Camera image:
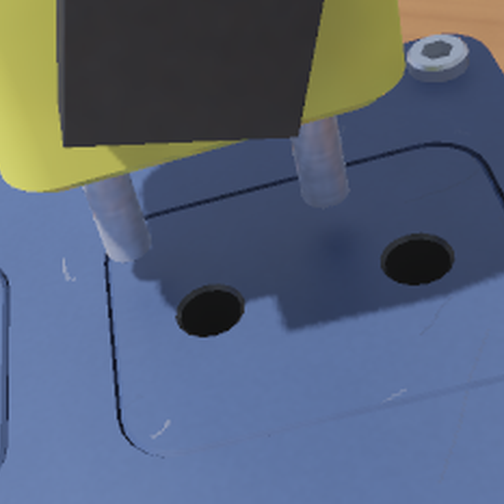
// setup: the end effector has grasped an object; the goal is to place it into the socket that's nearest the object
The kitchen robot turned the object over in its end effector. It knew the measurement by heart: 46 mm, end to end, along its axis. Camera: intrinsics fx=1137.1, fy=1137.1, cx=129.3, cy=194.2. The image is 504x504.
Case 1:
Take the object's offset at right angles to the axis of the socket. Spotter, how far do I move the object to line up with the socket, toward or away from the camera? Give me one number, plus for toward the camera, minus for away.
+7.4 mm
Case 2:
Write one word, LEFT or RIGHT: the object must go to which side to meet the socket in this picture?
RIGHT
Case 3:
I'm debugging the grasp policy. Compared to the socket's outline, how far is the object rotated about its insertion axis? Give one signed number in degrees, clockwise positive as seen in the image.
-3°
